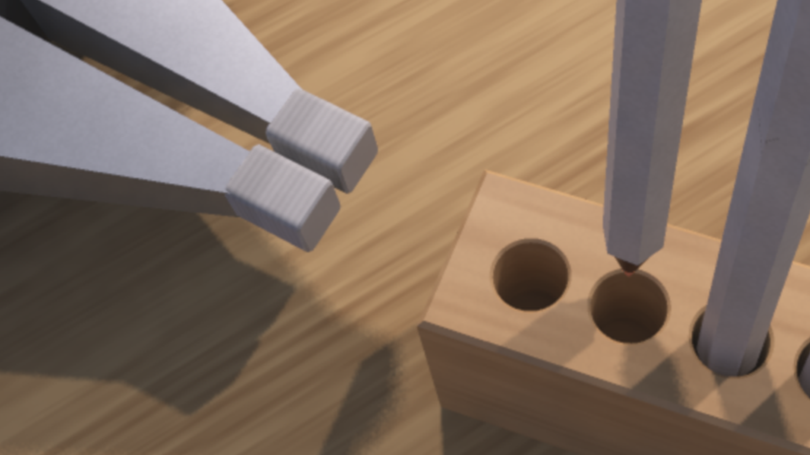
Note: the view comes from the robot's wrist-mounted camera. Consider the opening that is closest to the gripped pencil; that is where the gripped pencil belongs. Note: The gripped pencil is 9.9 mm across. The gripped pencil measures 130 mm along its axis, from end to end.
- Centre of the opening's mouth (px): [629, 306]
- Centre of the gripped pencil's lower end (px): [628, 273]
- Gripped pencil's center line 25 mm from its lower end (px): [637, 196]
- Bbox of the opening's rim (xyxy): [590, 271, 667, 342]
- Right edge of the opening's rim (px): [667, 310]
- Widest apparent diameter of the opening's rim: 78 px
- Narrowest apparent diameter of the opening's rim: 71 px
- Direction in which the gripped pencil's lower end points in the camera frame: [0.03, 0.54, 0.84]
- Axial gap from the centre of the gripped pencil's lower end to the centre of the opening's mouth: 4 mm
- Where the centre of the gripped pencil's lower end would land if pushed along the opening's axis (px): [627, 282]
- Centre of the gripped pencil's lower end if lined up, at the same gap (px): [629, 297]
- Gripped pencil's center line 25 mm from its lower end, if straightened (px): [635, 200]
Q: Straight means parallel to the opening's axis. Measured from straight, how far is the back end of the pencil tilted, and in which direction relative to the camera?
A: 2°, away from the camera
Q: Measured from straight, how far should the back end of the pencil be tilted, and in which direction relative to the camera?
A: 2°, toward the camera
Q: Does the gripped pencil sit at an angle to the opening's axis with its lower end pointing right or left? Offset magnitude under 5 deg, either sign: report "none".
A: none
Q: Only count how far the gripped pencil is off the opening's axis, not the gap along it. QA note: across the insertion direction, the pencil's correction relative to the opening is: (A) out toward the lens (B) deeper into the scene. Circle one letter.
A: A
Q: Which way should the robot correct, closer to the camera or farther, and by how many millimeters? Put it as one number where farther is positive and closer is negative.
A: -4 mm
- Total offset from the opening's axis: 4 mm
